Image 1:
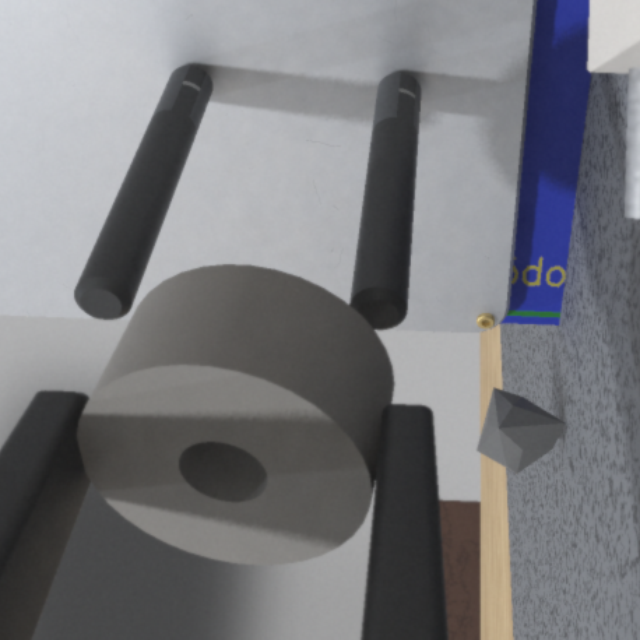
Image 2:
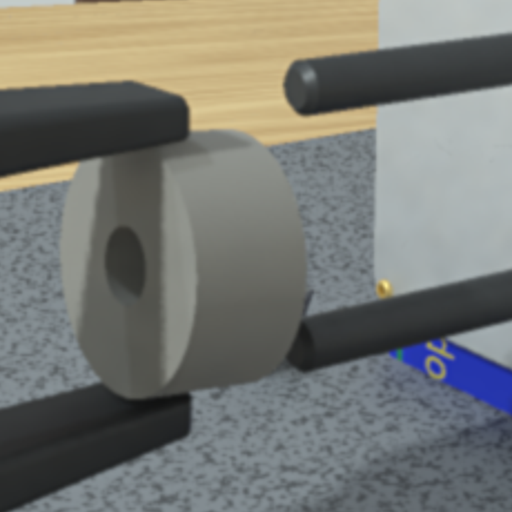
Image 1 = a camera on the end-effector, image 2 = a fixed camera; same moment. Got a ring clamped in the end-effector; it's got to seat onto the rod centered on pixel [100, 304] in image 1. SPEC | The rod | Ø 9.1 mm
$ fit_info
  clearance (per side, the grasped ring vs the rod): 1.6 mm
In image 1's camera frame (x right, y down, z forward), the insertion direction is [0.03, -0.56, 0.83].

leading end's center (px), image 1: (260, 366)
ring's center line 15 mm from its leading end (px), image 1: (232, 447)
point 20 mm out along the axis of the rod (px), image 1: (60, 403)
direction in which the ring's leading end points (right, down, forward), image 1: [0.14, -0.56, 0.82]
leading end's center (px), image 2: (234, 256)
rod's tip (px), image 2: (294, 89)
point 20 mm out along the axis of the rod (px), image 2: (182, 104)
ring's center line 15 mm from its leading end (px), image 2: (150, 263)
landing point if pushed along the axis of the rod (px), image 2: (286, 246)
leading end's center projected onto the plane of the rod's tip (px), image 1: (270, 320)
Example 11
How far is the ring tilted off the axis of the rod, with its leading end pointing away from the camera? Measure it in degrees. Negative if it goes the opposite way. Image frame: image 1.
-2
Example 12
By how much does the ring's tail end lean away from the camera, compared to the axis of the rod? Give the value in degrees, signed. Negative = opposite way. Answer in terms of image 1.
2
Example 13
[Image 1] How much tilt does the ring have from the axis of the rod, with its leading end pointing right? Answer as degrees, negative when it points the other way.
6
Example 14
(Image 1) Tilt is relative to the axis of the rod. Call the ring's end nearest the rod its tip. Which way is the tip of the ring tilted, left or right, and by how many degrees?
Right, 6 degrees
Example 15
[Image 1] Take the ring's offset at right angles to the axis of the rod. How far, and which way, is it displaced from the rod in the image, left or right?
25.7 mm right
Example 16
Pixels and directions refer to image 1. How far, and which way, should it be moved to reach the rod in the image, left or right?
25.7 mm left
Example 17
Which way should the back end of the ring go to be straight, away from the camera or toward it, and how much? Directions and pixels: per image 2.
Away from the camera, 2 degrees.
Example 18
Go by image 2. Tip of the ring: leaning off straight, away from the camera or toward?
Away
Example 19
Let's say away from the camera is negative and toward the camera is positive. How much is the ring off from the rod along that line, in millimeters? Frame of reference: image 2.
-10.4 mm
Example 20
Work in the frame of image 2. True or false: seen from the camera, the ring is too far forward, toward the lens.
False
